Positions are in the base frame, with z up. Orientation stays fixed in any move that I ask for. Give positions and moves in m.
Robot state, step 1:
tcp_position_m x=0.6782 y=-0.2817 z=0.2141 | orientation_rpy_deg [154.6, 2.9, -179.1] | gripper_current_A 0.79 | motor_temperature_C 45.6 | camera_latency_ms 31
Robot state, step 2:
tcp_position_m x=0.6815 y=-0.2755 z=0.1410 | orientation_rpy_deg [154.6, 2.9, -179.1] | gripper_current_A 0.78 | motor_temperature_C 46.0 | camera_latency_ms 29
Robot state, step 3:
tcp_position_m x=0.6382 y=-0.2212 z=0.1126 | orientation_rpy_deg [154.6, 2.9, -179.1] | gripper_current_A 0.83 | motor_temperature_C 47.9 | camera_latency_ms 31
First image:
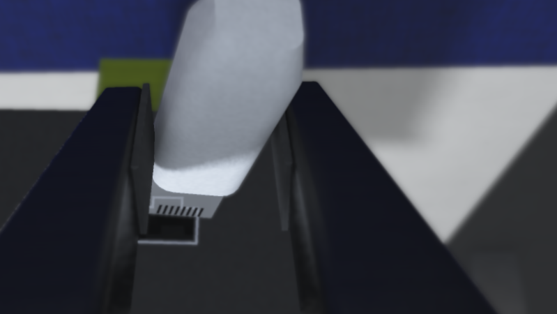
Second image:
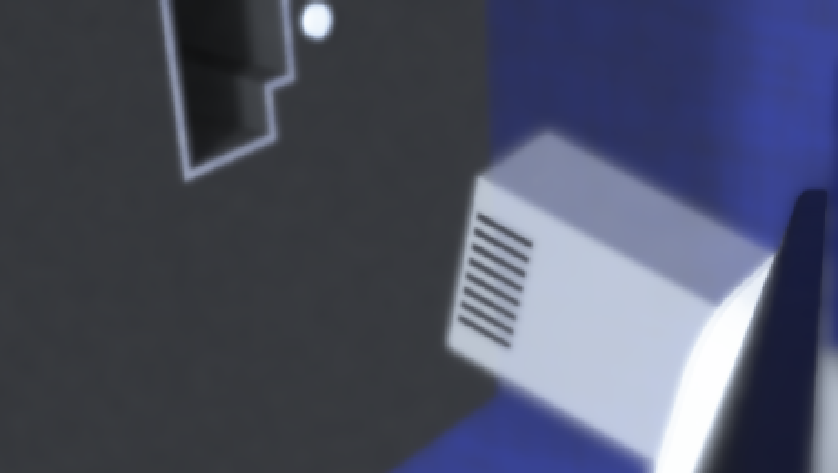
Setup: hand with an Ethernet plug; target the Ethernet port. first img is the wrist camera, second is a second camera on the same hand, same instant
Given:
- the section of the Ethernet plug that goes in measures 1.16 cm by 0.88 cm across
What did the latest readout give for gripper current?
0.83 A

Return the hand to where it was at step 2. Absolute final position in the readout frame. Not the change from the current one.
x=0.6815 y=-0.2755 z=0.1410

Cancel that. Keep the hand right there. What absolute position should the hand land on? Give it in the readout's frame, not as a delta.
x=0.6382 y=-0.2212 z=0.1126
